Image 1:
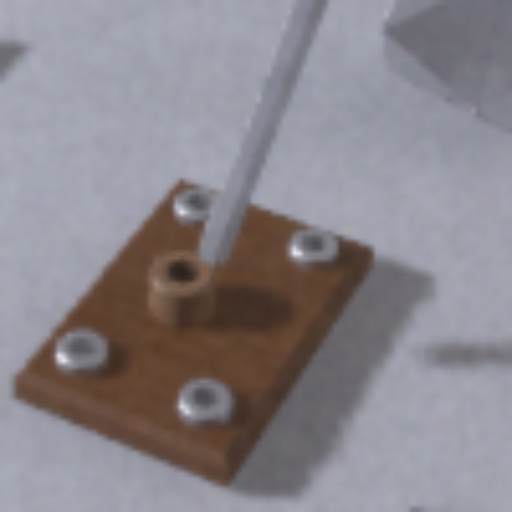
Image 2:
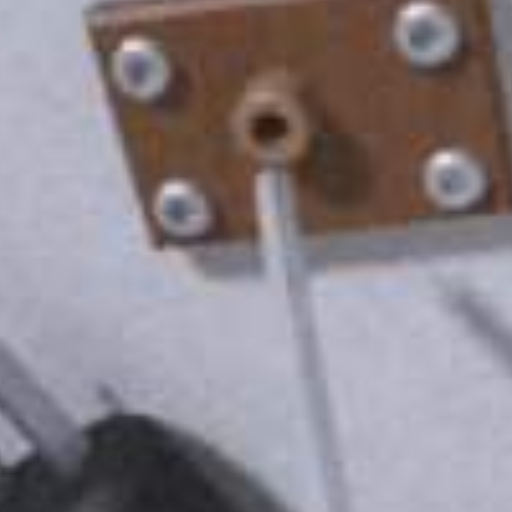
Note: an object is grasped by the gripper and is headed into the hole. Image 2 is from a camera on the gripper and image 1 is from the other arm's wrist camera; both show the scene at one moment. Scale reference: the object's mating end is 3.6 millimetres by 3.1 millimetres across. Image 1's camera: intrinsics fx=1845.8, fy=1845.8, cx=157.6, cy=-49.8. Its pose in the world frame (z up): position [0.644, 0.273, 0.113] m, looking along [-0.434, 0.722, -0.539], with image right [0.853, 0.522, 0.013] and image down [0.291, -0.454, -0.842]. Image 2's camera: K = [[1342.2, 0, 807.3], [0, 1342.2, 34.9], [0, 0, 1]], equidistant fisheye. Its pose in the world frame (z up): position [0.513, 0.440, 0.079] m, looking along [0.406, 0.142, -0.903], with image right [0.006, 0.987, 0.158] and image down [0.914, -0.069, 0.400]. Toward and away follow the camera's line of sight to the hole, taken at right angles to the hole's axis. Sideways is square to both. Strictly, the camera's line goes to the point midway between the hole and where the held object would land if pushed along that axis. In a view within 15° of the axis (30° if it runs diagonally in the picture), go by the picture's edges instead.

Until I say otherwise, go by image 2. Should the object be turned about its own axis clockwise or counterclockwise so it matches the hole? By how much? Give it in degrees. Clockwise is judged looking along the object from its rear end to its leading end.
Can't tell exactly from this view: somewhere between 20 deg clockwise and 15 deg counterclockwise. A closer look or another angle would help.

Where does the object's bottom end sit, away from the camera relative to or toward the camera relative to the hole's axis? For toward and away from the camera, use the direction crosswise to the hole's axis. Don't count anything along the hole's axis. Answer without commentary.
Away

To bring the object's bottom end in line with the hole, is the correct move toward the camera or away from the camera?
Toward

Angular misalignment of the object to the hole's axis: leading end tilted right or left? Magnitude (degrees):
Left, 18 deg

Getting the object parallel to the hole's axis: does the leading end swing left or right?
Right
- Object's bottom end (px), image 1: (211, 257)
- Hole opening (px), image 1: (182, 271)
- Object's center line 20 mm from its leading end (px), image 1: (269, 107)
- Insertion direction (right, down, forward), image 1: [-0.01, 0.84, 0.54]
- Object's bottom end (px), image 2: (272, 183)
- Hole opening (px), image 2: (270, 131)
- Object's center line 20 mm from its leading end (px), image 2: (297, 340)
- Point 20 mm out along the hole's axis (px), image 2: (222, 250)
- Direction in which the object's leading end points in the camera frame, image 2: [-0.39, -0.53, 0.75]
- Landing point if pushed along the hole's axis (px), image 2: (279, 164)
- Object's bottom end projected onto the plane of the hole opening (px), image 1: (210, 281)

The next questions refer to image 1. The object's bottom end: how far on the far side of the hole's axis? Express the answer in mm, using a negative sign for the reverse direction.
-1.4

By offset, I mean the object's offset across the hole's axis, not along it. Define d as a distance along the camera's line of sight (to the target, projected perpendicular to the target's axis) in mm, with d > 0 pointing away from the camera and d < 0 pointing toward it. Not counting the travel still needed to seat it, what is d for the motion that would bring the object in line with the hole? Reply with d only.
1.4
